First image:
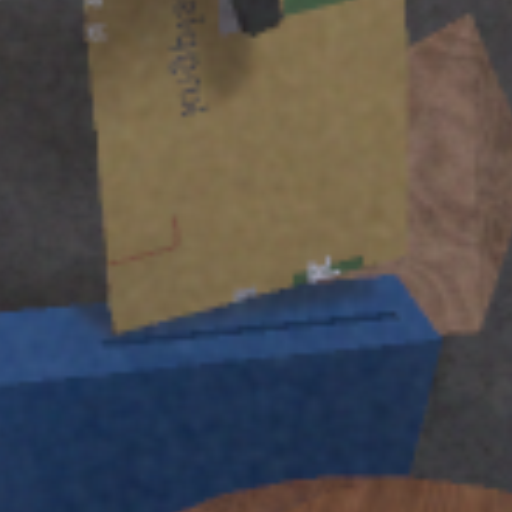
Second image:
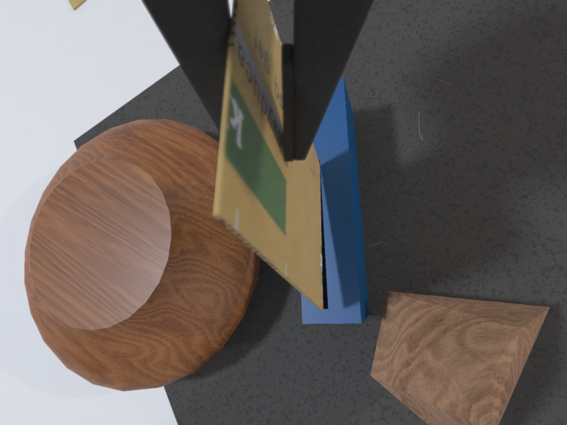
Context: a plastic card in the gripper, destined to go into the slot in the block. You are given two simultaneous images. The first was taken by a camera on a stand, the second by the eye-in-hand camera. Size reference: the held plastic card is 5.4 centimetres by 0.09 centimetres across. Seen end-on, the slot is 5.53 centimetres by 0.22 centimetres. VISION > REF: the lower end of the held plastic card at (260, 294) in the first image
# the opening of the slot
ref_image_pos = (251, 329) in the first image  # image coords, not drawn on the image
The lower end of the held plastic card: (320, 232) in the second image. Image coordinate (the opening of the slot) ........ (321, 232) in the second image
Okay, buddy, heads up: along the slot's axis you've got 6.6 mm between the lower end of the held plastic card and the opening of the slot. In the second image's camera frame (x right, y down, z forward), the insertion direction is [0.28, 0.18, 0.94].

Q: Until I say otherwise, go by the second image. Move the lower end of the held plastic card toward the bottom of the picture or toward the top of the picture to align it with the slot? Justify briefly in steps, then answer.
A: Tip at (320, 232), slot at (321, 232)
Gap along the axis ≈ 6.6 mm
Pushed straight in, it lands at (323, 234)
Its miss has a component of 2.2 px toward the bottom of the picture
Scale that way ≈ 2.68 px/mm
Offset = 2.2 / 2.68 = 0.8 mm
Answer: up
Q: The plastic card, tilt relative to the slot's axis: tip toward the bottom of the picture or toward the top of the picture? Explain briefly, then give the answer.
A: Tip at (320, 232)
50 mm back along its center line: (287, 163)
If it were straight, that would be at (277, 203)
The difference has a component of 40.8 px toward the top of the picture
At about 4.2 px/mm, that's 40.8 / 4.2 = 9.7 mm
Its back end leans asin(9.7 / 50) = 11° that way, so its tip points toward the bottom of the picture
Answer: down
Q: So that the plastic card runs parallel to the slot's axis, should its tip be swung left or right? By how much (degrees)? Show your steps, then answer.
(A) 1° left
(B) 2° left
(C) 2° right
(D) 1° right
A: Tip at (320, 232)
50 mm back along its center line: (287, 163)
If it were straight, that would be at (277, 203)
The difference has a component of 8.5 px right
At about 4.18 px/mm, that's 8.5 / 4.18 = 2.0 mm
Its back end leans asin(2.0 / 50) = 2° that way, so its tip points left
Answer: C
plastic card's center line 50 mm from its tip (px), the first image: (248, 39)
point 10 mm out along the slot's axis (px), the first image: (260, 281)
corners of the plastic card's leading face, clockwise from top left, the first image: (120, 330), (397, 255), (399, 258), (121, 333)
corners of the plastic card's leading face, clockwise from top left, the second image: (317, 168), (320, 167), (323, 306), (320, 306)
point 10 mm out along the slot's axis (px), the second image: (315, 228)
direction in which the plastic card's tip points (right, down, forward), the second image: [0.24, 0.37, 0.90]
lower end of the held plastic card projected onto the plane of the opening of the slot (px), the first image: (254, 325)
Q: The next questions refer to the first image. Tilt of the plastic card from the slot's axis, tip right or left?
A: right
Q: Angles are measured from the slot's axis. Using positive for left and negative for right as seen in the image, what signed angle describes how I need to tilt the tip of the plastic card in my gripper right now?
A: 11°
